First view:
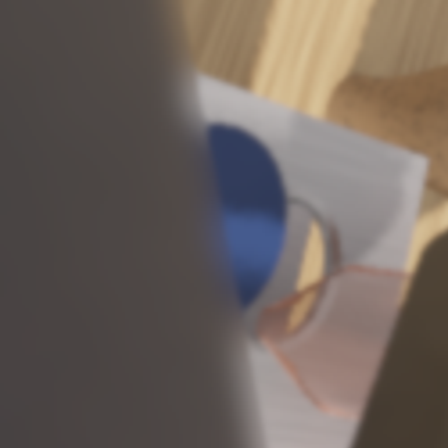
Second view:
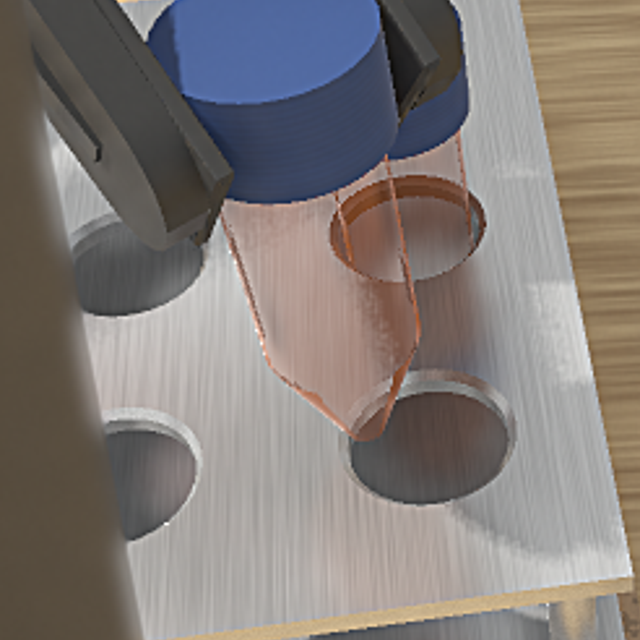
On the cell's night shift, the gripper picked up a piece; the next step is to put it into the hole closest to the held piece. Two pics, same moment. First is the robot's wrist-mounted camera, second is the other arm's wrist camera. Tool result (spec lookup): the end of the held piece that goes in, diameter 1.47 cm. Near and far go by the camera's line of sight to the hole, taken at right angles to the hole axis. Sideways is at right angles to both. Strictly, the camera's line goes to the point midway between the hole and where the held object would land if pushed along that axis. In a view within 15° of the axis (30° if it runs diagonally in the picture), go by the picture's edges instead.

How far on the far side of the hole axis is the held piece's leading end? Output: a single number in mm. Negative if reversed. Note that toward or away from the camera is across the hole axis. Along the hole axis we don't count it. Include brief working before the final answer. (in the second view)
The second view: tip at (366, 427), hole at (427, 435)
The first view: tip at (269, 323), hole at (284, 269)
Let g be the gap along the axis, d the offset away from the second view's camera, and s the offset to the right in the second view
s ≈ -5.9 mm
In the second view it looks 1.8 mm out along the axis: 0.66 g + 0.75 d + 0.02 s = 1.8
In the first view it looks -0.7 mm out along the axis: 0.66 g - 0.76 d = -0.7
Solving: g = 0.9 mm, d = 1.7 mm
So: 1.7

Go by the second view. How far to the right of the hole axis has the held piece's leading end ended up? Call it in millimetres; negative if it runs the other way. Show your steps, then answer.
Tip at (366, 427), hole at (427, 435)
Gap along the axis ≈ 0.9 mm
Pushed straight in, it lands at (367, 433)
Its miss has a component of 58.5 px to the left
Scale that way ≈ 9.92 px/mm
Offset = 58.5 / 9.92 = 5.9 mm
So: -5.9

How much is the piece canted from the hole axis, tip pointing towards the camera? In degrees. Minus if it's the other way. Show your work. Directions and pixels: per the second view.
If it were straight, the piece would be seen about 42° from end-on
It's seen about 42° from end-on
Its back end leans 42 - 42 = 0°
So: 0

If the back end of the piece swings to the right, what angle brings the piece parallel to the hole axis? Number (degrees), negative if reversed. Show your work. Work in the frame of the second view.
Tip at (366, 427)
30 mm back along its center line: (305, 194)
If it were straight, that would be at (310, 194)
The difference has a component of 5.0 px to the left
At about 12.03 px/mm, that's 5.0 / 12.03 = 0.4 mm
Its back end leans asin(0.4 / 30) = 1° that way, so its tip points to the right
So: 1
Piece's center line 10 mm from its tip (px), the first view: (327, 334)
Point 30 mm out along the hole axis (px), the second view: (384, 204)
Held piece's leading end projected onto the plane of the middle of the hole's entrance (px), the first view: (263, 322)
